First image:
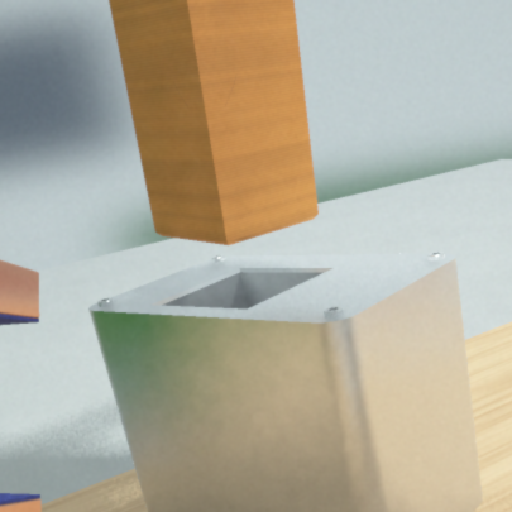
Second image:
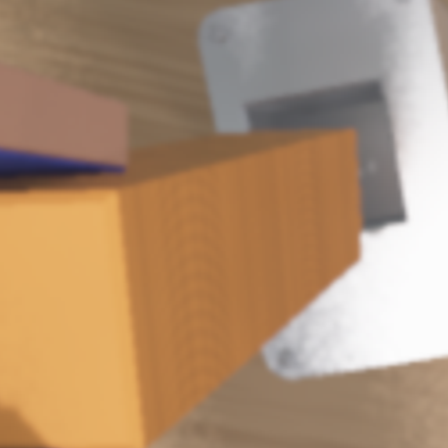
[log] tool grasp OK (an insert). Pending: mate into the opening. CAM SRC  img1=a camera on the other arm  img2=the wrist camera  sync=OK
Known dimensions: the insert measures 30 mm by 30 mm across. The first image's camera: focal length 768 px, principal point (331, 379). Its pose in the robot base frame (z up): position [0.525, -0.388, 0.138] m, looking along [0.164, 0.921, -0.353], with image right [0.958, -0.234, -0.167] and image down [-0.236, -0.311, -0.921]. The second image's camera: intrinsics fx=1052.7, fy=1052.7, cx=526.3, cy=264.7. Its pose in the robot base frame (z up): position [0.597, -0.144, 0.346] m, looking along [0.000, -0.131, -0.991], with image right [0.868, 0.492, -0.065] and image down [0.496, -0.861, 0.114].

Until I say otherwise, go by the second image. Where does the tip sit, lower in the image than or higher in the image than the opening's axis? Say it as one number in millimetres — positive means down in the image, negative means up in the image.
6.8
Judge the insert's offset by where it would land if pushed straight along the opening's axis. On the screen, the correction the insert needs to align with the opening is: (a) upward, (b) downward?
(a) upward
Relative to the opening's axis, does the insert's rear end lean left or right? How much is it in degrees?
right, 1°
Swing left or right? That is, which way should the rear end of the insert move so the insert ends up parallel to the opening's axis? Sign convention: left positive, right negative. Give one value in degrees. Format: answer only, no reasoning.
1
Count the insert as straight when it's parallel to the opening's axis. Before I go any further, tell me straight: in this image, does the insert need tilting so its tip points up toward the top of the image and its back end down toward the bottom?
No
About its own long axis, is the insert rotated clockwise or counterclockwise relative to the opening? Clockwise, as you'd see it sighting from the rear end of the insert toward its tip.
clockwise
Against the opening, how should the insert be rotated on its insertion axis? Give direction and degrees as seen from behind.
Anticlockwise 9°
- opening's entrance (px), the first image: (242, 286)
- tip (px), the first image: (237, 227)
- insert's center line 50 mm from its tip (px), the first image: (203, 14)
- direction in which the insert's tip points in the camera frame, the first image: [0.11, 0.91, 0.39]
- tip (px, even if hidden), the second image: (296, 195)
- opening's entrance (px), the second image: (325, 164)
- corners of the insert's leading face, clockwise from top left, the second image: (232, 137), (351, 133), (359, 253), (242, 256)
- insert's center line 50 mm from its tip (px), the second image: (223, 227)
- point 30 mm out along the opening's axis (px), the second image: (289, 166)
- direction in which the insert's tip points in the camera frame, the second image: [0.05, -0.18, 0.98]
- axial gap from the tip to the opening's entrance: 16.8 mm
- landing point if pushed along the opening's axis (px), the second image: (315, 192)
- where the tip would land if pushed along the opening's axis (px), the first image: (250, 290)
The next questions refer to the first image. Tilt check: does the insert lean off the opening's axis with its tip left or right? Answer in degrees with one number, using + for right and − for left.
-3
